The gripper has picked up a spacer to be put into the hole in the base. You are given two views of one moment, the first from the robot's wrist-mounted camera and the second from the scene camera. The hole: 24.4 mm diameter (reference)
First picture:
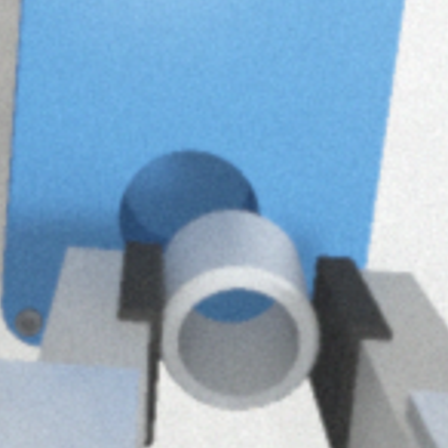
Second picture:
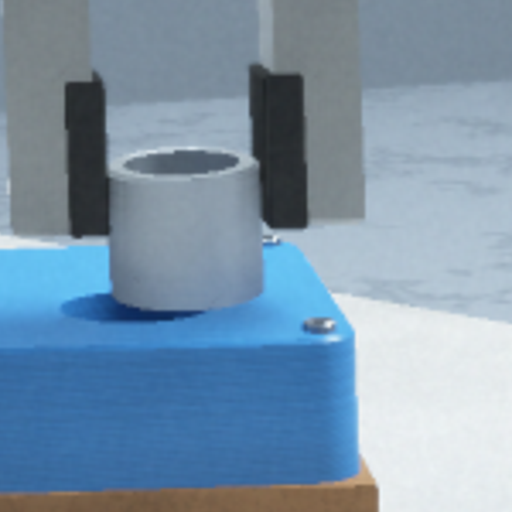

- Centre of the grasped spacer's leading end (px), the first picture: (230, 275)
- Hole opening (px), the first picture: (189, 218)
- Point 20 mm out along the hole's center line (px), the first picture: (193, 267)
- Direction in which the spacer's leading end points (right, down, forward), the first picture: [0.05, -0.24, 0.97]
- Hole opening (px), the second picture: (136, 306)
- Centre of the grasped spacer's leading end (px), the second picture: (187, 289)
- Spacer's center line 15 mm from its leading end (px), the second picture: (183, 193)
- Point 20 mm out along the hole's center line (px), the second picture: (131, 179)
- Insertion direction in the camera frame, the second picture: [0.04, 1.00, 0.01]
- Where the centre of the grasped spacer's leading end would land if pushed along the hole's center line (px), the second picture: (188, 315)
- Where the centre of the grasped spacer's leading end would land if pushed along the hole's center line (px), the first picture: (229, 265)

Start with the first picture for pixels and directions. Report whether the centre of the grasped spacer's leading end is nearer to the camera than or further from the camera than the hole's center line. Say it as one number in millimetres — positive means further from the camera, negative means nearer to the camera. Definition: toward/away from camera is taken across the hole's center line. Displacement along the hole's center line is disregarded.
9.4

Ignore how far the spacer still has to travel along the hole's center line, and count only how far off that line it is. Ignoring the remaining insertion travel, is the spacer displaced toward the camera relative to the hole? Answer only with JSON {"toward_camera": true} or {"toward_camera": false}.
{"toward_camera": false}

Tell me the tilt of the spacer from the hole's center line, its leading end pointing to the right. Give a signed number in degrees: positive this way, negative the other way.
2

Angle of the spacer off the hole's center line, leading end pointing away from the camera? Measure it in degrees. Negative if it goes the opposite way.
-4
